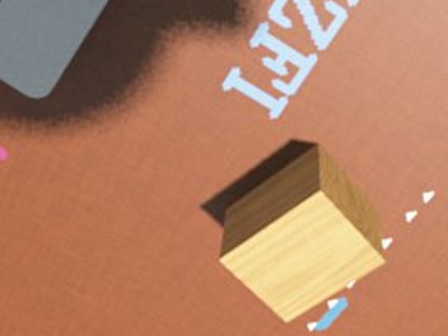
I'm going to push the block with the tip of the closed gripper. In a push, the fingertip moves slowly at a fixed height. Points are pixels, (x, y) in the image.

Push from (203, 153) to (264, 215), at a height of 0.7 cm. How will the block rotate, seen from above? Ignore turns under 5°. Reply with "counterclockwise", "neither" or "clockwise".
counterclockwise
